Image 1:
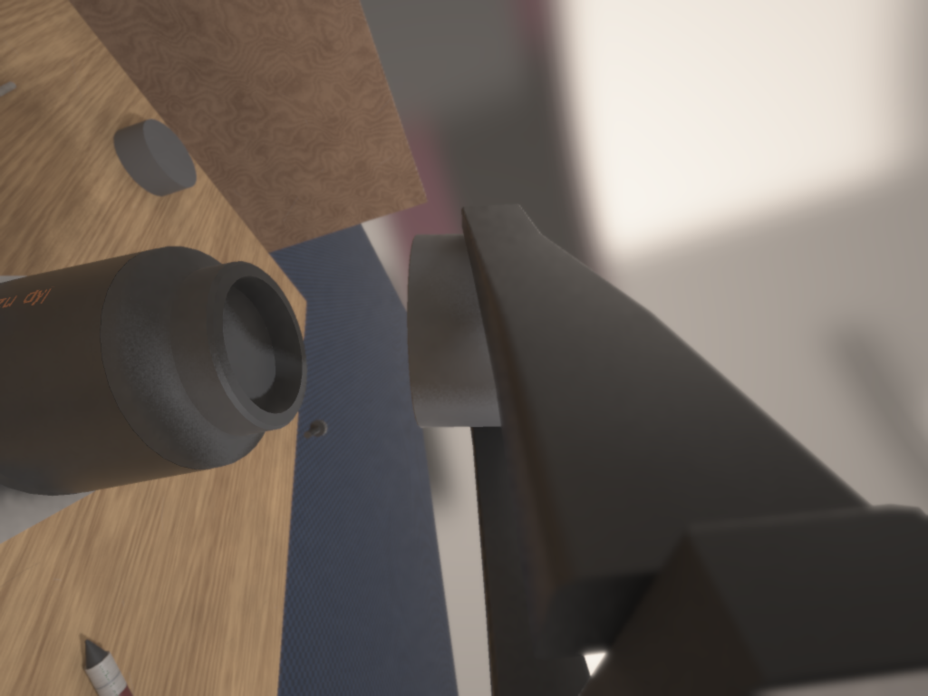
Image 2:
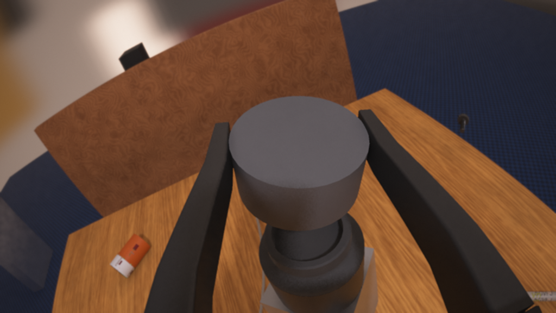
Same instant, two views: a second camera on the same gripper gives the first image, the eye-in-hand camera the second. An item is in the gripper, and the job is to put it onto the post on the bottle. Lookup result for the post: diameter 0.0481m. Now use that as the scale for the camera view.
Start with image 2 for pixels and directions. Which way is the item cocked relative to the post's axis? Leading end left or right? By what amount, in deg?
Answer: Left, 10 deg

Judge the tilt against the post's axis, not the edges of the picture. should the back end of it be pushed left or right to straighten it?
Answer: left

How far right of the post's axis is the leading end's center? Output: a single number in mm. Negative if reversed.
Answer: 2.1

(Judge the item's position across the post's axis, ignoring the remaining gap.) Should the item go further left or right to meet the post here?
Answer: left

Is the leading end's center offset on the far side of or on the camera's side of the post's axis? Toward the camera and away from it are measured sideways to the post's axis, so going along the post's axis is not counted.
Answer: Camera's side

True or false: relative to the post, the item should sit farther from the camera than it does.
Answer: True

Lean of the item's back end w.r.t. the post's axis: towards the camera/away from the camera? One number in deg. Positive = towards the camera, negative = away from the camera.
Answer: 5

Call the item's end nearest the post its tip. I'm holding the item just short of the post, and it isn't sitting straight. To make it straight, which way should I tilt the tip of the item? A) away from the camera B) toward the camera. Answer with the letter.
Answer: B

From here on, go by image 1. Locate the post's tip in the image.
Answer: (268, 344)

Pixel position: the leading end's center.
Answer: (420, 331)

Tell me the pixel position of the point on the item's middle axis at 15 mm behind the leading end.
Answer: (474, 330)

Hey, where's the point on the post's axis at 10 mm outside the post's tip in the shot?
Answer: (302, 338)

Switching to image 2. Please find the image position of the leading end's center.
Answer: (298, 179)

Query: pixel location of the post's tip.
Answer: (306, 229)

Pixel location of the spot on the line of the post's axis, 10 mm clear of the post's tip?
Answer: (303, 218)

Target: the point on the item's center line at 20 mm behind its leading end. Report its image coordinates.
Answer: (299, 143)

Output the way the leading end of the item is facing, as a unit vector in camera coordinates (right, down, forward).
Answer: [0.04, 0.72, 0.69]

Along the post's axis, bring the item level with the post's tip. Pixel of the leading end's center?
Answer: (312, 235)

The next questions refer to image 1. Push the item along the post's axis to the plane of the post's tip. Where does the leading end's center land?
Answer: (267, 362)
